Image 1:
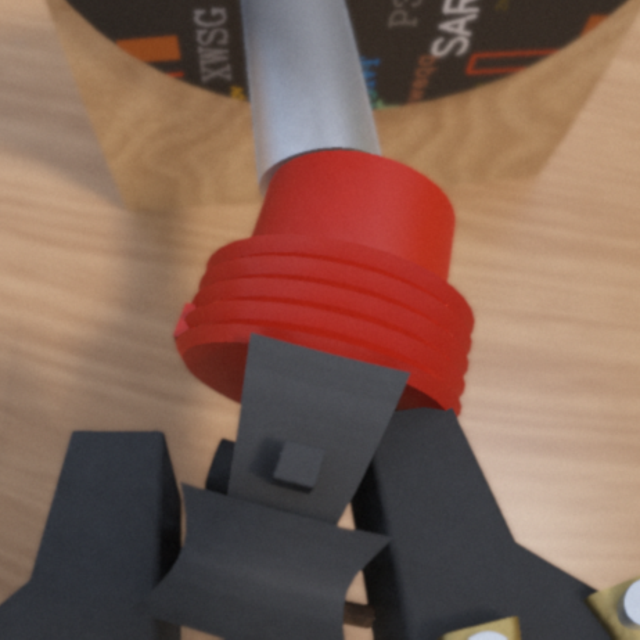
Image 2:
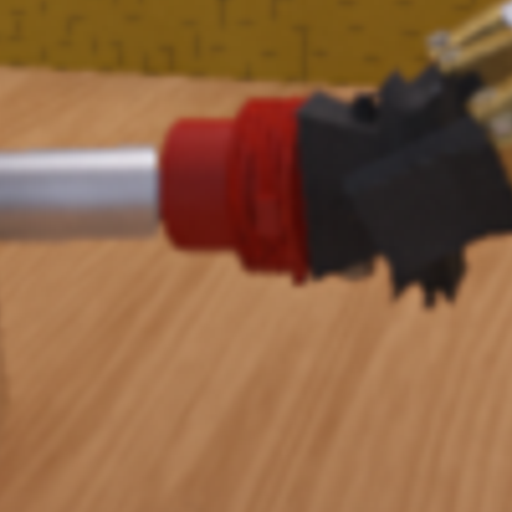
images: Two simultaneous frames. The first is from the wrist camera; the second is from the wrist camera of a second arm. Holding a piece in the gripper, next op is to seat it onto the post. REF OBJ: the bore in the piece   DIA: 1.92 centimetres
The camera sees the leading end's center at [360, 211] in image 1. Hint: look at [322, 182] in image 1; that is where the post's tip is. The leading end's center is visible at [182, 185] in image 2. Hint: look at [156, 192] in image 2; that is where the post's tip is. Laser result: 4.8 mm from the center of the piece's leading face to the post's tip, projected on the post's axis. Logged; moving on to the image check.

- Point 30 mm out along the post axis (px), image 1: [351, 398]
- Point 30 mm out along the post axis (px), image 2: [313, 187]
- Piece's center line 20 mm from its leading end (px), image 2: [279, 186]
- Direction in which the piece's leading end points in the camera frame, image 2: [-0.98, 0.02, 0.22]
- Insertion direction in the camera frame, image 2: [-0.99, 0.03, -0.15]
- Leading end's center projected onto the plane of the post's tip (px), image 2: [157, 185]
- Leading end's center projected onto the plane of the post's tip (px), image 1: [355, 180]
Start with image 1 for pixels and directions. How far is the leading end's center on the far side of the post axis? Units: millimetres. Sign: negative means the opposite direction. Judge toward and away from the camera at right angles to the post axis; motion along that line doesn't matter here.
1.2
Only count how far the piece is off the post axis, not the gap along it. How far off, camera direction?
1.2 mm too far from the camera.
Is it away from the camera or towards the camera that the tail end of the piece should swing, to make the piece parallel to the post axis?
Away
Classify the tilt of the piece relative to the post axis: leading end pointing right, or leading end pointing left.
Right
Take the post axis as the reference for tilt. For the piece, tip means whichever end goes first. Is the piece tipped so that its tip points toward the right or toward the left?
Its tip points toward the right.
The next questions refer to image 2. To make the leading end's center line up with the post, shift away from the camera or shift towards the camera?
Towards
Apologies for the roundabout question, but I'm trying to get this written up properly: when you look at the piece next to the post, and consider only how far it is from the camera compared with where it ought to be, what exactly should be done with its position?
Move it closer to the camera
